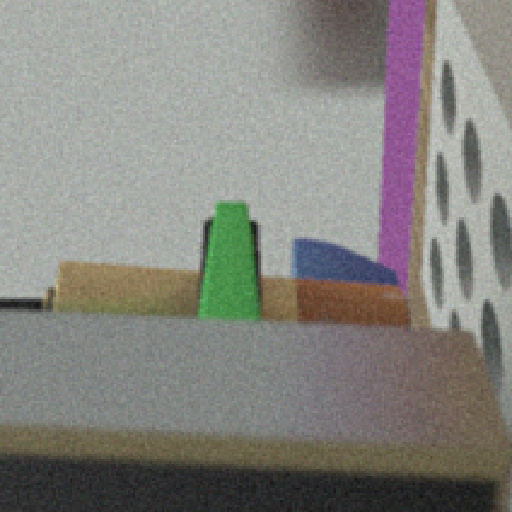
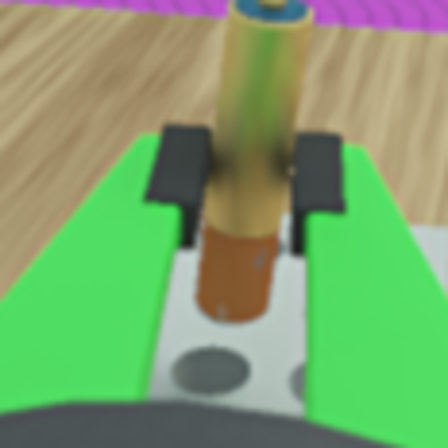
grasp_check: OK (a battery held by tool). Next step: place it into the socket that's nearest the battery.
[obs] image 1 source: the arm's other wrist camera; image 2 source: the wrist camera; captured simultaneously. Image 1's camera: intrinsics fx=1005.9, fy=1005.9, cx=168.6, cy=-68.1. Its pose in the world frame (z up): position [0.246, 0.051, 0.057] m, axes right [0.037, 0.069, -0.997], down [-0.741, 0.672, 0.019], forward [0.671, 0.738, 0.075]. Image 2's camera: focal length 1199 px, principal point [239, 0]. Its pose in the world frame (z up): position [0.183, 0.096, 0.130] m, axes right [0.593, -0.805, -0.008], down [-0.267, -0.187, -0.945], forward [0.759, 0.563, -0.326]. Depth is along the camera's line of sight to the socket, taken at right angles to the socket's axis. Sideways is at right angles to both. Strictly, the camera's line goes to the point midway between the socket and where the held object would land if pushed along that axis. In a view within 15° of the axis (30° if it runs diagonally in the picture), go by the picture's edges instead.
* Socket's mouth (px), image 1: [491, 347]
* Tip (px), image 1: [400, 329]
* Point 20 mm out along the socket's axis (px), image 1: [333, 345]
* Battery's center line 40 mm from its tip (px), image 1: [86, 305]
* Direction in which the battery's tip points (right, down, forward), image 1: [1.00, 0.08, 0.02]
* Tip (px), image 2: [231, 301]
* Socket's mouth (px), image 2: [210, 370]
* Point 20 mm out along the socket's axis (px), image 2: [208, 244]
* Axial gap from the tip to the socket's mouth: 12 mm
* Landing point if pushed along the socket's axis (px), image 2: [232, 374]
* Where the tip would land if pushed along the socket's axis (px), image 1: [494, 330]

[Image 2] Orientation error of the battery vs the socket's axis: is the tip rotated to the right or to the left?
Left

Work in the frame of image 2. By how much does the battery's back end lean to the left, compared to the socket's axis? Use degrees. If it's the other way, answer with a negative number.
-6.8

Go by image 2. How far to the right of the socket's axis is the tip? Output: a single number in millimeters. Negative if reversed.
3

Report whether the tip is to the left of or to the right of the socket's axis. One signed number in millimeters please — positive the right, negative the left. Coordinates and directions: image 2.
3

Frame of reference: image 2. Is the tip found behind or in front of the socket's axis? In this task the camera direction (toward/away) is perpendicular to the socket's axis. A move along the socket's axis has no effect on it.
In front

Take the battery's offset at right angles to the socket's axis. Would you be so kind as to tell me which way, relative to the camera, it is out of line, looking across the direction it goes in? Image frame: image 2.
Toward the camera

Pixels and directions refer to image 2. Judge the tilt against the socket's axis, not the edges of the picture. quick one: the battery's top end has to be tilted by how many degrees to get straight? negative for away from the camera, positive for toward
-4.5°

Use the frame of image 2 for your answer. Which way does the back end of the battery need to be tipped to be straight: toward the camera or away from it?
The back end needs to be tipped away from the camera.

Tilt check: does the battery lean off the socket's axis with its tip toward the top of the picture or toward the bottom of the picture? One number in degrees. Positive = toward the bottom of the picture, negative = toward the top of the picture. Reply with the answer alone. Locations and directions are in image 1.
3.4
